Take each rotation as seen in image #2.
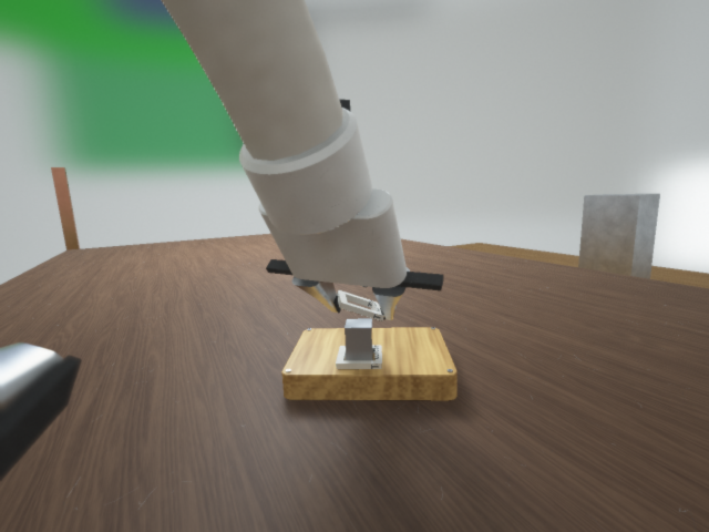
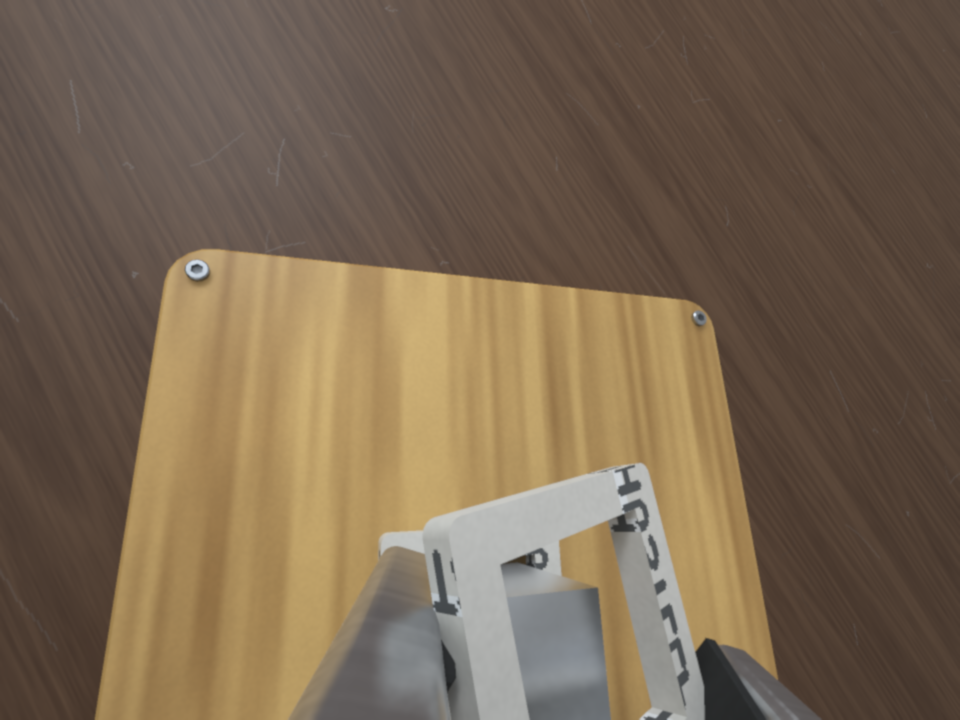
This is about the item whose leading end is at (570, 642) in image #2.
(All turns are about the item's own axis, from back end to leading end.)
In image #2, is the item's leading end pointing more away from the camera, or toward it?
Away

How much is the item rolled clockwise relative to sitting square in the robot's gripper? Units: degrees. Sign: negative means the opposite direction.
-30
